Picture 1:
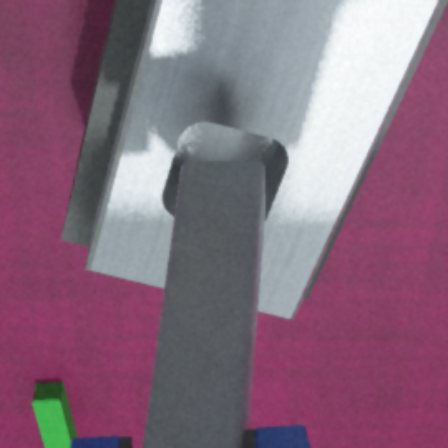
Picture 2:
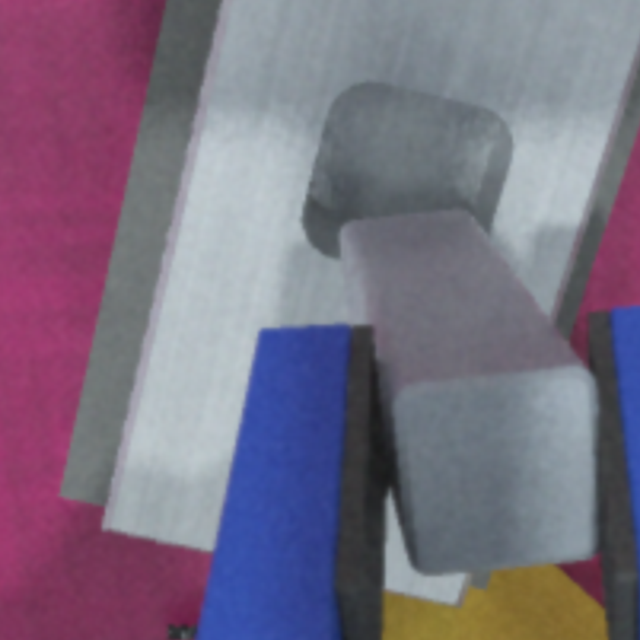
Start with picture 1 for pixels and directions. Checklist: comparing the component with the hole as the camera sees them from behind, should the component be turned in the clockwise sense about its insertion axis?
Yes

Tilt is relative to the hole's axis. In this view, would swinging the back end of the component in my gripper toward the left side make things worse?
Yes

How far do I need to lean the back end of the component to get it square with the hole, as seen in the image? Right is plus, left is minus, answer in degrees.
3.0°

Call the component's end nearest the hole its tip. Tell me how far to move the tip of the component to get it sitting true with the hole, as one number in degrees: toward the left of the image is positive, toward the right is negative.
3.0°

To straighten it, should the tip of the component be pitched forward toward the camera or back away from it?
The tip should be pitched back away from the camera.

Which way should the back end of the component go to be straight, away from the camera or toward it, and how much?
Toward the camera, 11.2 degrees.

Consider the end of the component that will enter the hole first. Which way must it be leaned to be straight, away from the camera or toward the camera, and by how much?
Away from the camera, 11.2°

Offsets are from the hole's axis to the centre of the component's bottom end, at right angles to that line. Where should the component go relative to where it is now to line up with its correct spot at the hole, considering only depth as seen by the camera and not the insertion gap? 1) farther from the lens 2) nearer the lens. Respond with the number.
1

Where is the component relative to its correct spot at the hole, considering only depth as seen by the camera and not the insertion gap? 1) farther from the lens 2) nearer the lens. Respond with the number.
2

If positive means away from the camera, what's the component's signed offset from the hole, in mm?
-6 mm
